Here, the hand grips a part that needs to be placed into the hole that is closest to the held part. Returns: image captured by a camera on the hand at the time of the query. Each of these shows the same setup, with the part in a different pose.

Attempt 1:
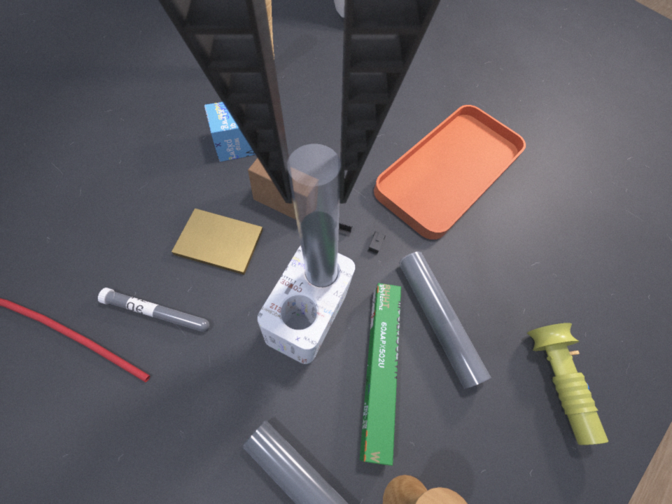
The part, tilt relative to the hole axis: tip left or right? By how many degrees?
5 deg right

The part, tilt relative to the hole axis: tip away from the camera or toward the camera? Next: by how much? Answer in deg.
1 deg away

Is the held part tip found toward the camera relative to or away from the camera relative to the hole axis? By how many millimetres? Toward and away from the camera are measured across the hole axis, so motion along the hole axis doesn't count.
5.5 mm toward

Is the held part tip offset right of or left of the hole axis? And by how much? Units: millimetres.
0.1 mm left
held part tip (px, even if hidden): [321, 272]
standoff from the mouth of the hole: 9.6 mm

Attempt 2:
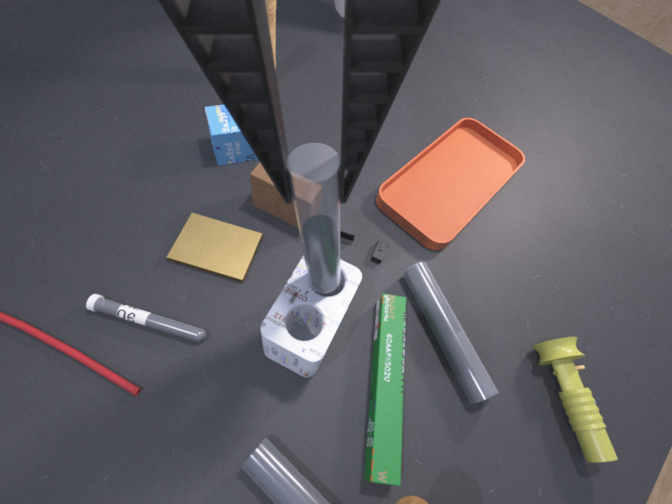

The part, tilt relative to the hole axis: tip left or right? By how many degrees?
9 deg right

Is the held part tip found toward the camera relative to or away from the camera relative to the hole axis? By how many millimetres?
1.5 mm toward

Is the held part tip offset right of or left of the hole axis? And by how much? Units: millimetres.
2.5 mm left
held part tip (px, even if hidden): [324, 279]
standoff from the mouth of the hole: 1.8 mm

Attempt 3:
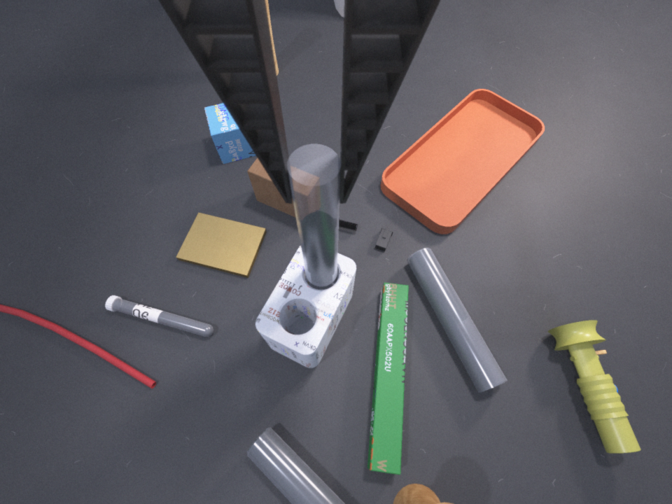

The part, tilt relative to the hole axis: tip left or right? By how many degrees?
0 deg

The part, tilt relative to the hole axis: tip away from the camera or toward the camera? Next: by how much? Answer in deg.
0 deg

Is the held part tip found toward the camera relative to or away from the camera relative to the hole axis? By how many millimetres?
0.0 mm

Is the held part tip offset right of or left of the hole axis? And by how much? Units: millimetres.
0.0 mm
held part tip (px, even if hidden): [321, 272]
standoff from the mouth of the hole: 0.6 mm

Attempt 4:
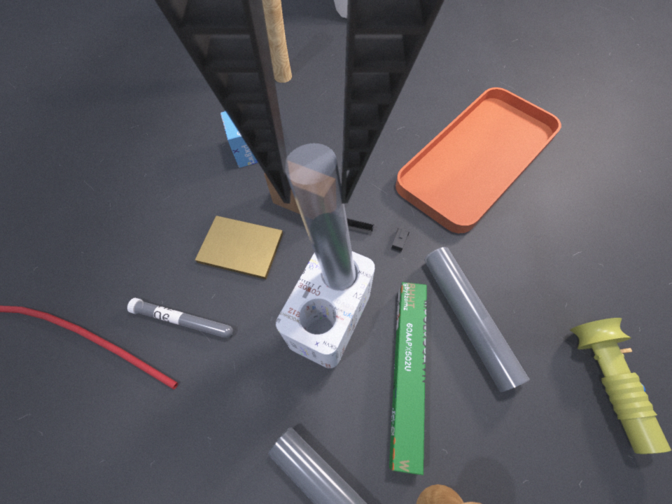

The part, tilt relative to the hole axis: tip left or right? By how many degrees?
5 deg right

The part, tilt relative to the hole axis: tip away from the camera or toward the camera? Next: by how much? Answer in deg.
1 deg toward

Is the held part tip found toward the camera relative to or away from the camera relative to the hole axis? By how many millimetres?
3.7 mm toward

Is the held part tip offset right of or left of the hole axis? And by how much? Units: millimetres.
0.4 mm left
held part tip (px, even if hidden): [339, 275]
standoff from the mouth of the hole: 2.4 mm

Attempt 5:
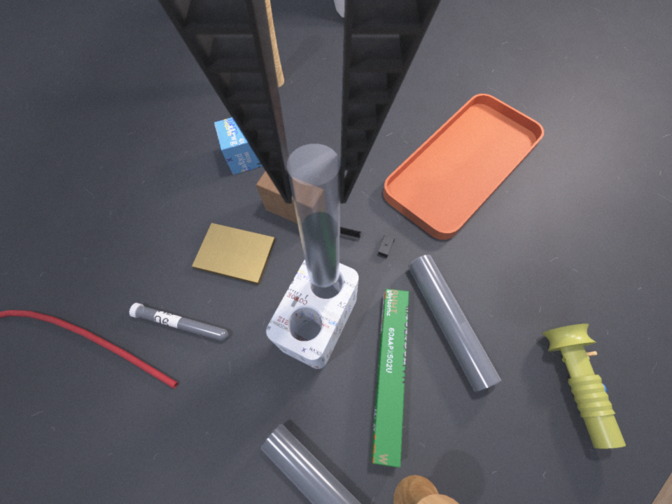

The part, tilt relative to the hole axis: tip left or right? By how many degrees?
2 deg left

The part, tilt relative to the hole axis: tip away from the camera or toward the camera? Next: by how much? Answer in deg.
2 deg toward

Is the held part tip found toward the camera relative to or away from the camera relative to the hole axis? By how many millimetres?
0.8 mm toward

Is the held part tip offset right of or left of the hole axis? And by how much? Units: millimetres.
0.9 mm left
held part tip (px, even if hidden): [323, 273]

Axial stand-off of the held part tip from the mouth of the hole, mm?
Can't tell exactly from this far: roughly 14 to 46 mm. A closer look would help.

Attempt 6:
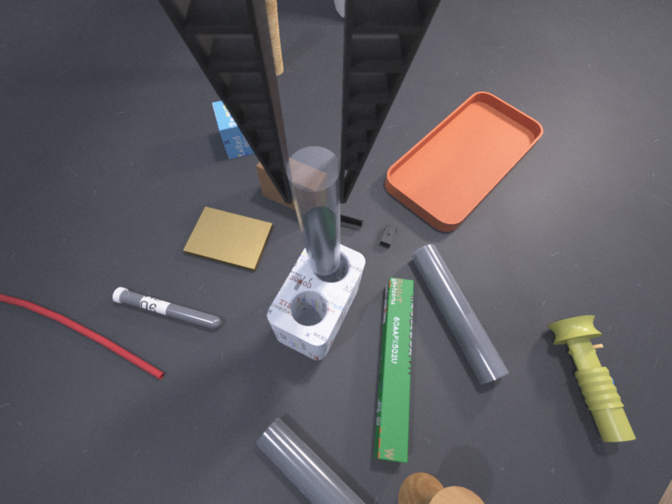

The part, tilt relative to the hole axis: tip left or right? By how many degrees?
3 deg right

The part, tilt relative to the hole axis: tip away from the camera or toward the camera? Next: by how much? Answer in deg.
6 deg away

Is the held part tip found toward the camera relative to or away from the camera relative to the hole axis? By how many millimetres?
2.2 mm away

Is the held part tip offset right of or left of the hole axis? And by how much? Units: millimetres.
5.5 mm left
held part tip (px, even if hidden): [324, 260]
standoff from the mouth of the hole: 4.1 mm

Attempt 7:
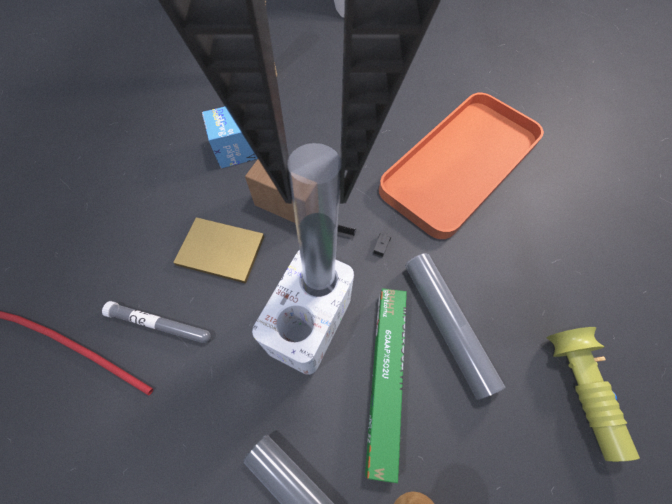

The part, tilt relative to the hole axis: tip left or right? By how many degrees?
1 deg left

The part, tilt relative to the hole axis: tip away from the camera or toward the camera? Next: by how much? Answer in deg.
1 deg toward

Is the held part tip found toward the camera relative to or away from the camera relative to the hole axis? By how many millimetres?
2.5 mm away

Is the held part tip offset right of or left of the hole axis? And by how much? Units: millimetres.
0.3 mm right
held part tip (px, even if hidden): [318, 275]
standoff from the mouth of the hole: 1.8 mm
